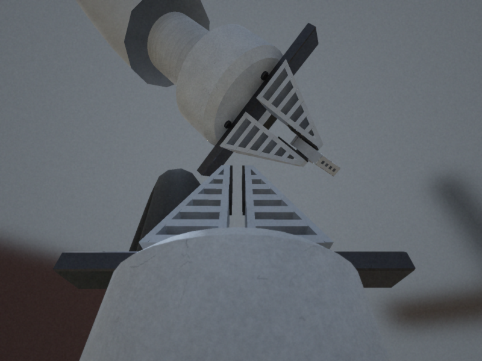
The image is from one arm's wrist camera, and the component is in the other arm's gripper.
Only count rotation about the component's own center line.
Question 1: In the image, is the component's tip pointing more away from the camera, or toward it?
toward
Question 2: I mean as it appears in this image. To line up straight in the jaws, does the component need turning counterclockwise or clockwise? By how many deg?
5.0° clockwise
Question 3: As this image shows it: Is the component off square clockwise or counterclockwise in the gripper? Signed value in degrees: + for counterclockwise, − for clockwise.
5.0
